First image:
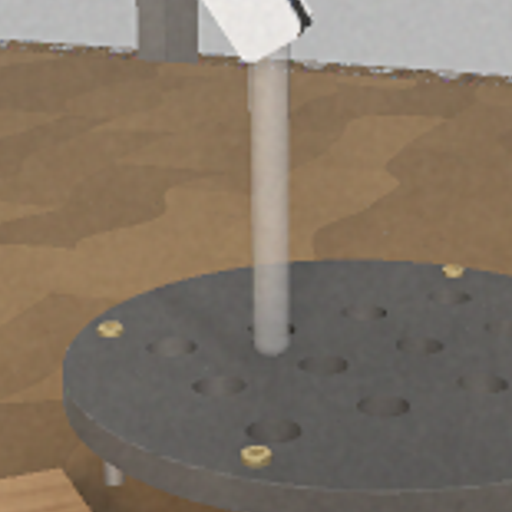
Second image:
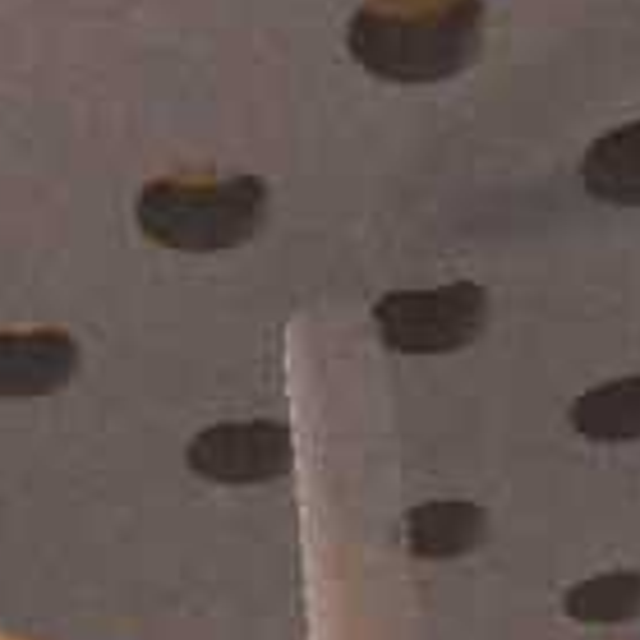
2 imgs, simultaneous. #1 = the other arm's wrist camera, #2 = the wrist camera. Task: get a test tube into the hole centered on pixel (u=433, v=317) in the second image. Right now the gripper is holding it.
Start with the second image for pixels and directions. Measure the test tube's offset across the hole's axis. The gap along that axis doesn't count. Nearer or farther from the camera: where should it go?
farther
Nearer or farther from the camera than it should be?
nearer
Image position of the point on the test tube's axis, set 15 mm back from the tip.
x=346, y=456
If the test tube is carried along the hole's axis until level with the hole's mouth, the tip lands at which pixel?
x=325, y=262
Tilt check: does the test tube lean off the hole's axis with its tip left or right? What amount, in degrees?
0 degrees
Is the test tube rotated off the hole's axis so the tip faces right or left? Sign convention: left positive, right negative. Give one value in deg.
0
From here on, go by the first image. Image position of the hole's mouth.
x=323, y=364
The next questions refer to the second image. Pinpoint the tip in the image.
x=329, y=305
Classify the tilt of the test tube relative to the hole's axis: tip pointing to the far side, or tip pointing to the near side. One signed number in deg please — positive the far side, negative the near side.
1
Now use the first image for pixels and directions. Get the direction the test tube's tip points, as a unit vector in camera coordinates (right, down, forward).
[-0.02, 0.96, 0.27]
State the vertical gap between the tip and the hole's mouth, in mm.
4.5 mm
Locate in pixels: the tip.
x=271, y=355
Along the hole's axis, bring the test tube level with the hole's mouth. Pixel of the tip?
x=271, y=374
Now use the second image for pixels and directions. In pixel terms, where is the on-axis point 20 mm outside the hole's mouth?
x=460, y=513
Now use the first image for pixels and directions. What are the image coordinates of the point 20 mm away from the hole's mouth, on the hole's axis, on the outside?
x=325, y=281
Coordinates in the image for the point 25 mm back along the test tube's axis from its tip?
x=270, y=247
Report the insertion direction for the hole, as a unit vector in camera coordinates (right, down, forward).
[-0.03, 0.96, 0.28]
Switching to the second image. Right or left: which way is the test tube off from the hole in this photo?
It's off to the left.
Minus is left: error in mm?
-8.7 mm
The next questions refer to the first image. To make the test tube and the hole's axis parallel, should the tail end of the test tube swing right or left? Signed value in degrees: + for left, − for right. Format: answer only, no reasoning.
-1
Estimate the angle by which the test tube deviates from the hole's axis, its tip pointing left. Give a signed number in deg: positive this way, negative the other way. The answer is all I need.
-1
